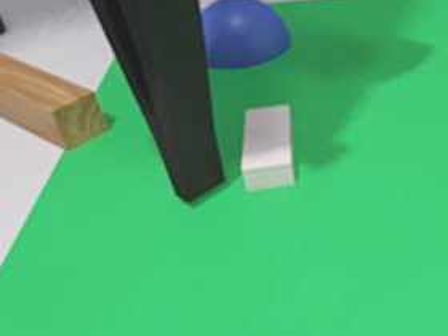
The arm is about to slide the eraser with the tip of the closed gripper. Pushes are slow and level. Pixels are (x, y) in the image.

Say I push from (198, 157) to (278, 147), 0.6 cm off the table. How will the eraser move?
It slides, and turns counterclockwise by about 30° (seen from above).
